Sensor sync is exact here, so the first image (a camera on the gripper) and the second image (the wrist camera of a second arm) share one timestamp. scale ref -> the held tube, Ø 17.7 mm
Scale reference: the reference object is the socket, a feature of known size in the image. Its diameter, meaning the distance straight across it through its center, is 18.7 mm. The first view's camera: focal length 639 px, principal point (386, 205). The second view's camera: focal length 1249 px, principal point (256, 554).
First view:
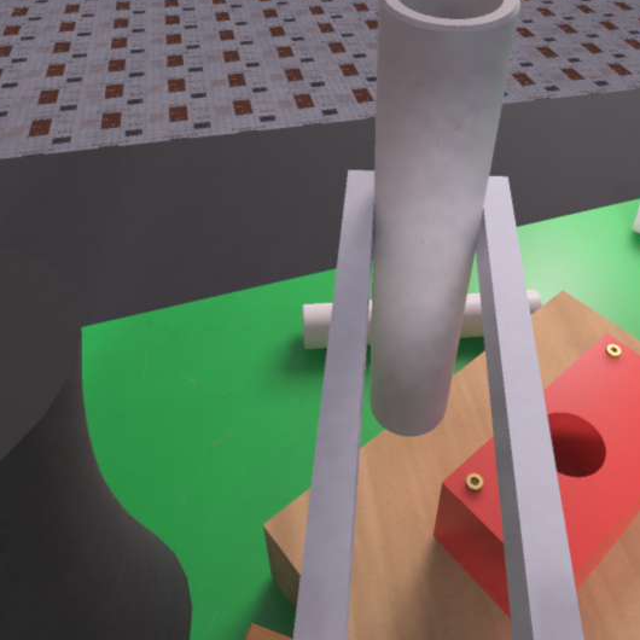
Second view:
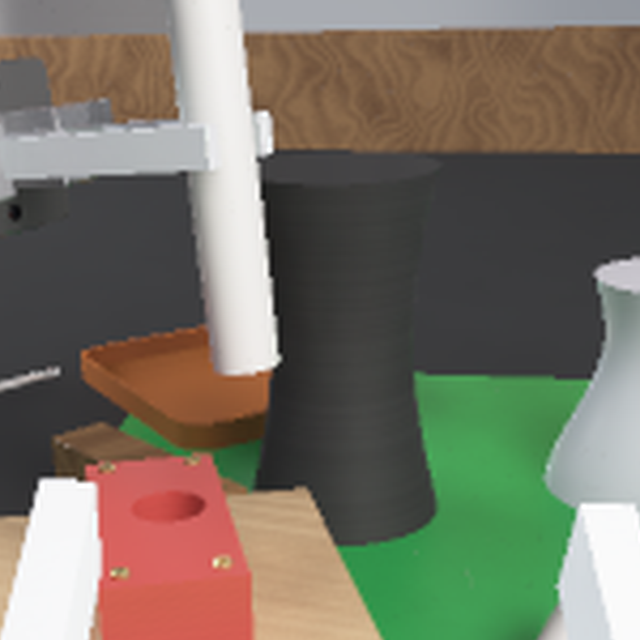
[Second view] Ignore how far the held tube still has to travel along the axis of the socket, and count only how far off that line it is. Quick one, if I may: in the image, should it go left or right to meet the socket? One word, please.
left

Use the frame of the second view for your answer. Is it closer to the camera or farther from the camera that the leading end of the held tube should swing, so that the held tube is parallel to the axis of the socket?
farther

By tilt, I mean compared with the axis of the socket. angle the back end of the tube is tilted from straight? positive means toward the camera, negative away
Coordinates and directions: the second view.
-4°

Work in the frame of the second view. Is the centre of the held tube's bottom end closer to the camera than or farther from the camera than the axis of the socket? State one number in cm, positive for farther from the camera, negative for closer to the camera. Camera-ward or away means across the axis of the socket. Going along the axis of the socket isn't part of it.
3.7

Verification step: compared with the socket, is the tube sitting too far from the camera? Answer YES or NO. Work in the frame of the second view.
YES
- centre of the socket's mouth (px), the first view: (569, 443)
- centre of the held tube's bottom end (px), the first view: (408, 400)
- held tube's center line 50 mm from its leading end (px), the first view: (423, 250)
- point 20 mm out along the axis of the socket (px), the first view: (586, 395)
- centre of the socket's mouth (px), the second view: (168, 506)
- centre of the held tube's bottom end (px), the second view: (246, 365)
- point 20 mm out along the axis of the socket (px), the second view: (163, 430)
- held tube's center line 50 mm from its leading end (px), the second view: (222, 170)
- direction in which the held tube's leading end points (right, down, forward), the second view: [0.12, 0.92, 0.39]
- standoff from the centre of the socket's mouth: 2.3 cm
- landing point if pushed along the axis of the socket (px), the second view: (249, 446)
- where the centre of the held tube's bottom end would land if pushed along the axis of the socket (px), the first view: (403, 456)

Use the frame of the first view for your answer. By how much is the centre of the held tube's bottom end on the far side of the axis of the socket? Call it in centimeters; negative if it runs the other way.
-1.8

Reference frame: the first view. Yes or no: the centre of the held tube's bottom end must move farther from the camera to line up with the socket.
yes
